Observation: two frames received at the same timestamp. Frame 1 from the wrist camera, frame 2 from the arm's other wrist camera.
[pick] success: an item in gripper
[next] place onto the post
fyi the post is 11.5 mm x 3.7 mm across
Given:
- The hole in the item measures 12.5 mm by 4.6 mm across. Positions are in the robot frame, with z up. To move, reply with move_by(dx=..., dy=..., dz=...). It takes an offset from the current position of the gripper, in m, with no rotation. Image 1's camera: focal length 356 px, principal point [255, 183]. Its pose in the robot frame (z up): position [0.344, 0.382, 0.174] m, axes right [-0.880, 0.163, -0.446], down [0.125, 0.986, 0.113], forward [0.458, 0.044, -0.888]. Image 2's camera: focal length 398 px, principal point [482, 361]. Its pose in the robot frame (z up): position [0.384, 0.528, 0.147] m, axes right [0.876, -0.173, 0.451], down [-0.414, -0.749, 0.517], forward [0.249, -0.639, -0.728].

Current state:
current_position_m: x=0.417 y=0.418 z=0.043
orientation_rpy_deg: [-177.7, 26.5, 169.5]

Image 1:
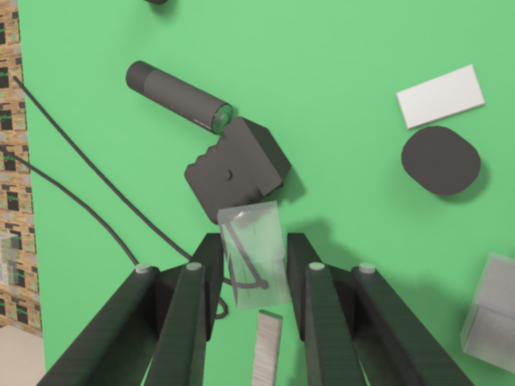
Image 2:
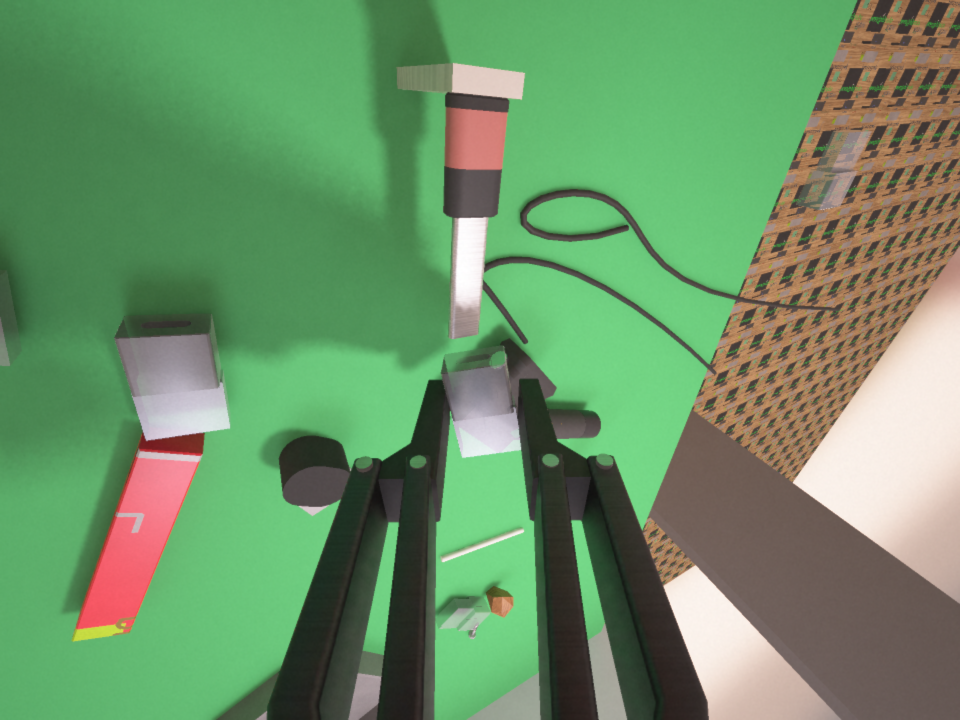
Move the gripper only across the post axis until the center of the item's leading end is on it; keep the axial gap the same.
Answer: move_by(dx=-0.003, dy=0.001, dz=-0.003)

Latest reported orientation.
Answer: [-177.7, 26.5, 169.5]
